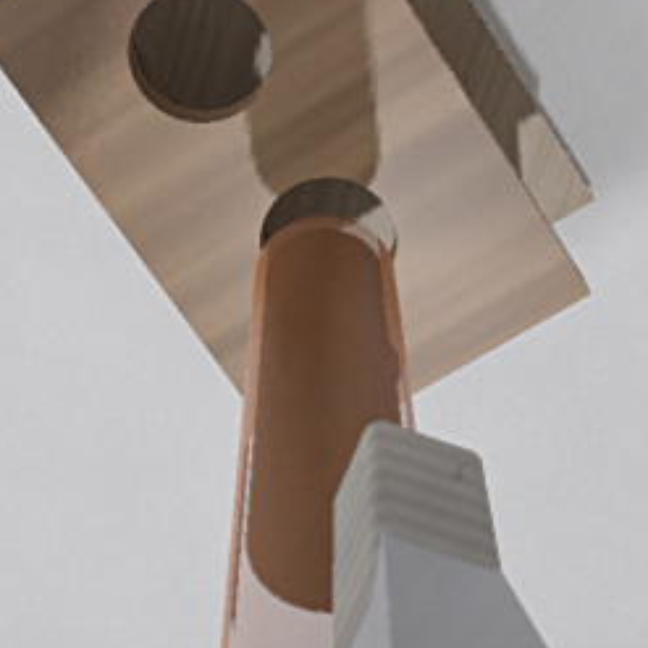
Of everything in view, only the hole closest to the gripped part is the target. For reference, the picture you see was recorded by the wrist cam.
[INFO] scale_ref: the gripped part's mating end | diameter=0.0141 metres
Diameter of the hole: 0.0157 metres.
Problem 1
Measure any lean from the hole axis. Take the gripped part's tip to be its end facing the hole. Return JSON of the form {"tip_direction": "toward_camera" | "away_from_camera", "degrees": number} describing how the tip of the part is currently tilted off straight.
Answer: {"tip_direction": "toward_camera", "degrees": 2}
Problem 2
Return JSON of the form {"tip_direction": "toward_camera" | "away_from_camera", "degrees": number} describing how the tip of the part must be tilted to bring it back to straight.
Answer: {"tip_direction": "away_from_camera", "degrees": 2}
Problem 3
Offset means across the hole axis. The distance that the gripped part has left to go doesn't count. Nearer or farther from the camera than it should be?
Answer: nearer
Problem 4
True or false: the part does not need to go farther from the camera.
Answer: False
